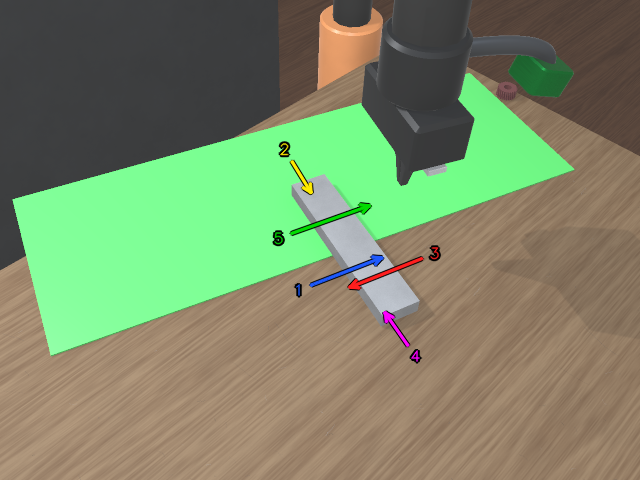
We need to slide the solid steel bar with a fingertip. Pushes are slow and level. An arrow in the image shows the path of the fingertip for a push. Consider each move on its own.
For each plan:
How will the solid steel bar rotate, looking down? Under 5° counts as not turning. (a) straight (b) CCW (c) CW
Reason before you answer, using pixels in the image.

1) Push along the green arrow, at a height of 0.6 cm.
Center of mass: [350, 243]
Path: [291, 233] to [369, 205]
Looking along the push, its line passes 4.0 cm left of the center of mass.
Pushing on the left turns it clockwise.
Answer: c

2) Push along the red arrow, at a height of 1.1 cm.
Center of mass: [350, 243]
Path: [421, 258] to [350, 287]
Looking along the push, its line passes 5.0 cm left of the center of mass.
Pushing on the left turns it clockwise.
Answer: c
